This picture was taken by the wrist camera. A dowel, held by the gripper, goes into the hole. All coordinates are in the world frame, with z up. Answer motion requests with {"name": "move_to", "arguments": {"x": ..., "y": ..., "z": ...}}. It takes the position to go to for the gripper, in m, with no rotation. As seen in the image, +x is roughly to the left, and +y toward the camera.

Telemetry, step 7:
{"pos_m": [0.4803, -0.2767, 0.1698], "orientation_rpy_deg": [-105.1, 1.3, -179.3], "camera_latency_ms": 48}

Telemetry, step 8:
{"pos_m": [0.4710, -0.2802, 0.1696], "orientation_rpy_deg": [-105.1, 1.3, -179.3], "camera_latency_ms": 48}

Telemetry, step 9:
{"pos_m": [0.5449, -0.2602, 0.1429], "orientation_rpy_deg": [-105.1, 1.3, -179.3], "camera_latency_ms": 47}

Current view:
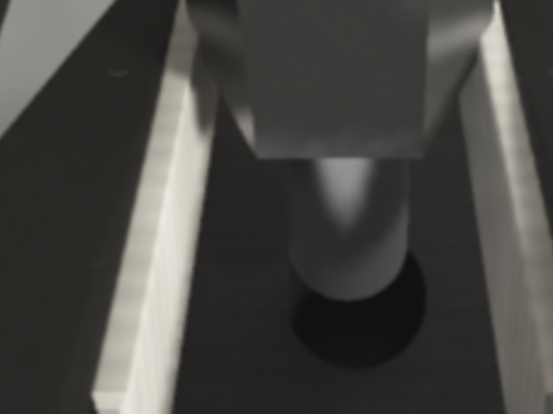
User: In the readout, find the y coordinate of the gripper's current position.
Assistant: -0.2602

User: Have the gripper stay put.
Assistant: {"name": "move_to", "arguments": {"x": 0.5449, "y": -0.2602, "z": 0.1429}}

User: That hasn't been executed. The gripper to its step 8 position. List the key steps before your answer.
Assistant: Now at [0.5449, -0.2602, 0.1429]
Move by [-0.0739, -0.0200, 0.0267]
x: 0.5449 - 0.0739 = 0.4710
y: -0.2602 - 0.0200 = -0.2802
z: 0.1429 + 0.0267 = 0.1696
Answer: {"name": "move_to", "arguments": {"x": 0.4710, "y": -0.2802, "z": 0.1696}}
